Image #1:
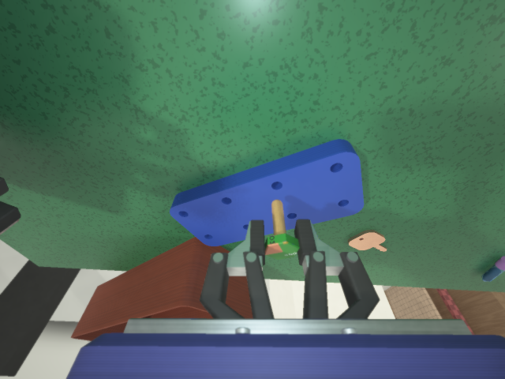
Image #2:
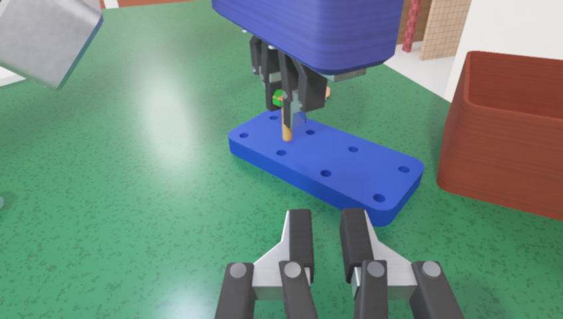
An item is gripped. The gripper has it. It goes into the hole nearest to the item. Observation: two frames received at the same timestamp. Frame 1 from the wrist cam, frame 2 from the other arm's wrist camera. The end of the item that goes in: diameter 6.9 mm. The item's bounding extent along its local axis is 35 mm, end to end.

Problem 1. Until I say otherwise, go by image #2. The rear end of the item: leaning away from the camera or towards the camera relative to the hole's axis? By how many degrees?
0°

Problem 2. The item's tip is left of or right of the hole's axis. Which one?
right

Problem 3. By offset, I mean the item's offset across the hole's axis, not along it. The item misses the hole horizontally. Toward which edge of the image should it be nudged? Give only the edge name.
left

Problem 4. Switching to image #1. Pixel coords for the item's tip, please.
(276, 200)

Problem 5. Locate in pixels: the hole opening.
(276, 185)

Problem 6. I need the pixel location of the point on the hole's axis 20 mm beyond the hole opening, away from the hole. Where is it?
(279, 210)

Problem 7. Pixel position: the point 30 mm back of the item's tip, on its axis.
(280, 243)

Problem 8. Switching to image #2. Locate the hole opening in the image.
(281, 152)

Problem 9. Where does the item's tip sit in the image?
(287, 140)

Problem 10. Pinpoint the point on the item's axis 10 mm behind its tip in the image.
(287, 128)

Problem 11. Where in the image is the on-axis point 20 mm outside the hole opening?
(280, 127)

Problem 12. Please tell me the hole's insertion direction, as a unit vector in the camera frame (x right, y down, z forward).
[0.02, 0.81, 0.59]

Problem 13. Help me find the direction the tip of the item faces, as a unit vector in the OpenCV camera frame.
[0.02, 0.81, 0.59]

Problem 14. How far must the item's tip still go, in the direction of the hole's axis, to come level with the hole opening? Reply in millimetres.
8.8 mm

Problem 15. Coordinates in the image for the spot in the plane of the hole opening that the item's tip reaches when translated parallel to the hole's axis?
(287, 151)

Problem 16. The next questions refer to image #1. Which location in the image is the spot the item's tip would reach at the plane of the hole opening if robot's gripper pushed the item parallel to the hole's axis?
(275, 190)
